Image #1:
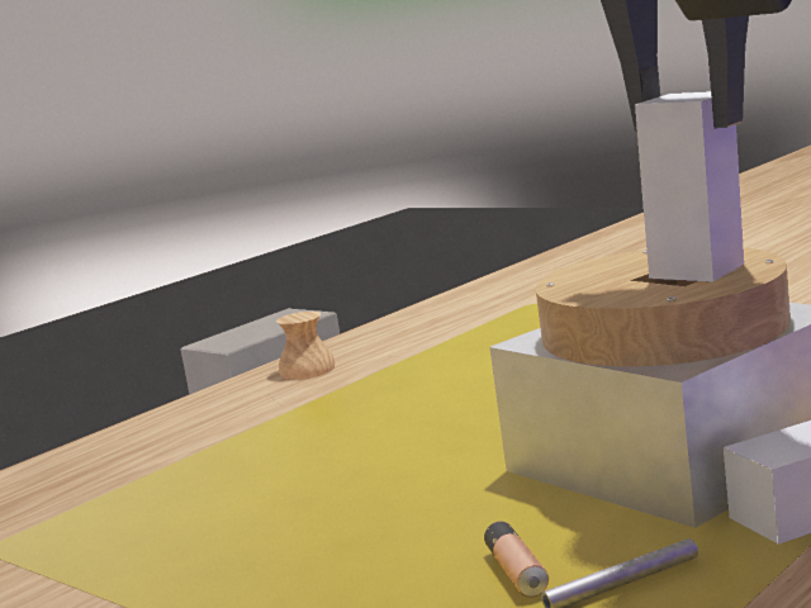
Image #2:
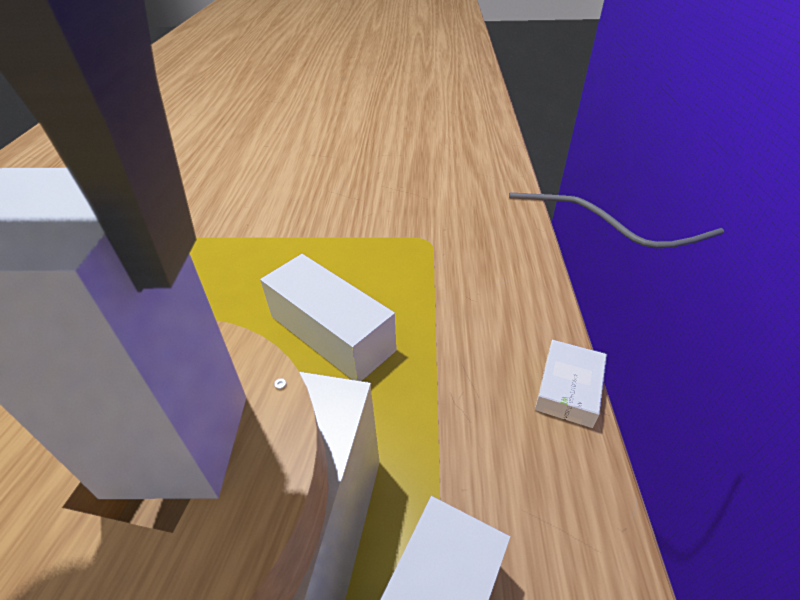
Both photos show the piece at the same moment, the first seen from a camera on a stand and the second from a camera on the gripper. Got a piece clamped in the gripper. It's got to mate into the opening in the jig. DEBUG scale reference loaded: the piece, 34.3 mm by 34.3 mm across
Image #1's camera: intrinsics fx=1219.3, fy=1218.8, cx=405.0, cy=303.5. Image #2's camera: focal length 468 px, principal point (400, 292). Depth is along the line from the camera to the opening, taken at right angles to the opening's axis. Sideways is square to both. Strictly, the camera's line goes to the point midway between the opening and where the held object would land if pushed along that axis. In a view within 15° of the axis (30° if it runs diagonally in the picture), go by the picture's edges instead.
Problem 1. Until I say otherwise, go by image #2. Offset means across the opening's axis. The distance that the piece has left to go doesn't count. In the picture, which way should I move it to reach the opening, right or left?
left

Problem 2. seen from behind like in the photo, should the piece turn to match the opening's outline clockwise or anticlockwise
clockwise

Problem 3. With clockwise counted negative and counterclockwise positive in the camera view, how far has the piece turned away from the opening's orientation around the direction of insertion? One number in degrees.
+12.0°

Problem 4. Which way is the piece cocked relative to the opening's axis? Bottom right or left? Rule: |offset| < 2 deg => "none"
none
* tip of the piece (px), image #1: (696, 271)
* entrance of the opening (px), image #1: (679, 274)
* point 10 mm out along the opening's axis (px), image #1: (677, 255)
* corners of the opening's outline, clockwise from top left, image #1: (628, 280), (675, 263), (731, 268), (685, 286)
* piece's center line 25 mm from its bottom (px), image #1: (693, 221)
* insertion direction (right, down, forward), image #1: [0.14, 0.96, 0.23]
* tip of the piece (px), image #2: (179, 443)
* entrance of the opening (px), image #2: (152, 461)
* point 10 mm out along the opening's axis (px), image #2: (139, 444)
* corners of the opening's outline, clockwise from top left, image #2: (136, 403), (232, 420), (172, 533), (61, 507)
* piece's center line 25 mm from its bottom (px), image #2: (149, 398)
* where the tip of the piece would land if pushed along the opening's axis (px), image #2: (179, 444)
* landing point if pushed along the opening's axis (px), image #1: (696, 272)

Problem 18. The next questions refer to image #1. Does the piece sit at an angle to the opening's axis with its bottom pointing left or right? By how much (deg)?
1.2 deg left
